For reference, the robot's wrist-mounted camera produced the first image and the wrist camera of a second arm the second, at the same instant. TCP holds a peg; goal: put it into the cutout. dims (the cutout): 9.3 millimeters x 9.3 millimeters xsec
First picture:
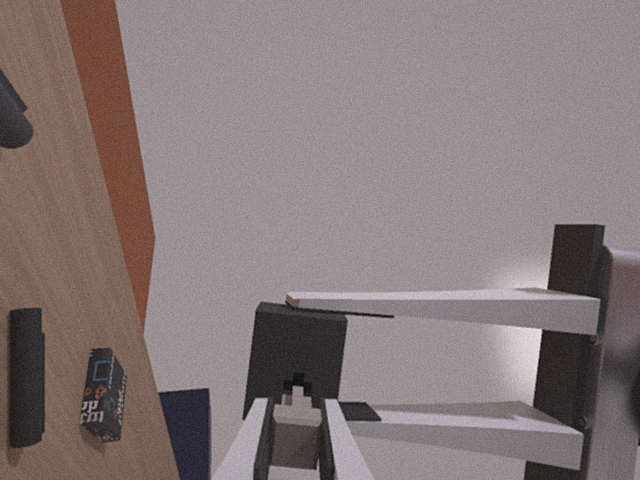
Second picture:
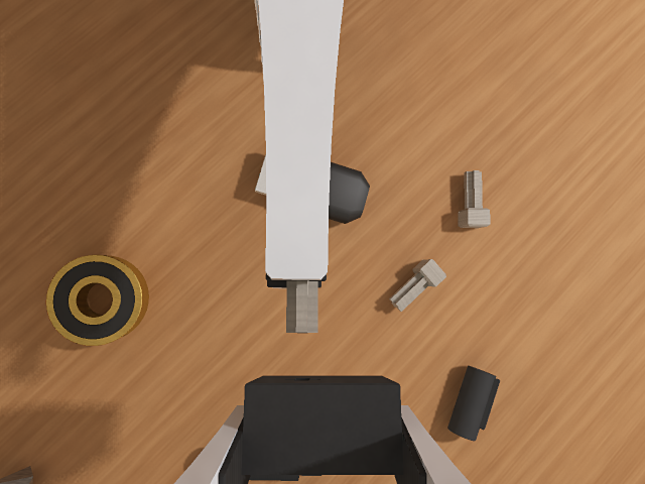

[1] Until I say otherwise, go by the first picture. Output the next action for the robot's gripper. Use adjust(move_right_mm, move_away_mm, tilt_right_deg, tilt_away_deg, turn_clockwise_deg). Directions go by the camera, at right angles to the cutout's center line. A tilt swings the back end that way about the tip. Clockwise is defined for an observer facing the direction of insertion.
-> adjust(0.3, -0.1, 0, 0, 0)
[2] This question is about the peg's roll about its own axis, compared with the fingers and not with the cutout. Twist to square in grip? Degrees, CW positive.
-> -5°
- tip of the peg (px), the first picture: (296, 400)
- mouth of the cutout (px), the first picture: (297, 386)
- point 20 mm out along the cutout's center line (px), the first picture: (296, 410)
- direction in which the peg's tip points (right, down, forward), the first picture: [-0.04, -0.01, 1.00]
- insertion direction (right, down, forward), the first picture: [-0.04, -0.01, 1.00]
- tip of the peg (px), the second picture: (302, 332)
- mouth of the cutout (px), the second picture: (302, 379)
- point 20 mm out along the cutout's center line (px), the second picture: (303, 302)
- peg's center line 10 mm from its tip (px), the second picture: (302, 295)
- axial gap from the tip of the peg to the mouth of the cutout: 1.19 cm
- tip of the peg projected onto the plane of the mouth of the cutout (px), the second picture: (301, 379)
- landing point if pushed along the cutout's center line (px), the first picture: (296, 387)
